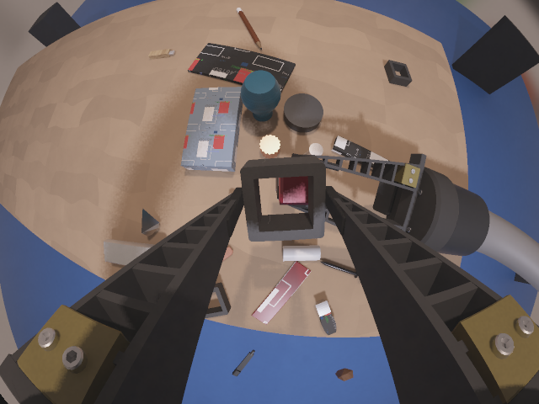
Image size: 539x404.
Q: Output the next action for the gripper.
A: Swing the gripped collar's tail end 9.2° toward the top of the picture, pivoting on its leading end. Roll it 4.2° clockwise, as seen from its tail end. Shift the gripped collar 10.0 mm to the right and 2.5 mm toward the top of the picture. Then guide it straight on.
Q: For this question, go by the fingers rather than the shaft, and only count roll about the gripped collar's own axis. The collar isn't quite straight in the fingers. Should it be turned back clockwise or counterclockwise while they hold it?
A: It should be turned back clockwise, 2.4 degrees.
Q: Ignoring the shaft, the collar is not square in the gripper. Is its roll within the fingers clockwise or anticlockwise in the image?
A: Anticlockwise
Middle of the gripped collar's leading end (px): (284, 191)
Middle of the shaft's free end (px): (299, 186)
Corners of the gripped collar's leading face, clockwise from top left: (246, 160), (317, 155), (317, 220), (253, 224)
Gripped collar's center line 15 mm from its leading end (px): (284, 200)
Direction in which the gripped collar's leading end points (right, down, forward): [0.03, -0.34, 0.94]
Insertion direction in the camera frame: [-0.01, -0.19, 0.98]
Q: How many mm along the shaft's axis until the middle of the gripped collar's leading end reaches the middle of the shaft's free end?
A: Hard to tell when looking along the axis: probably 2 to 16 mm. A look from the side would help.
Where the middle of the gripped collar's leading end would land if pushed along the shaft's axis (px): (283, 190)
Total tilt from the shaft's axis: 9.4°
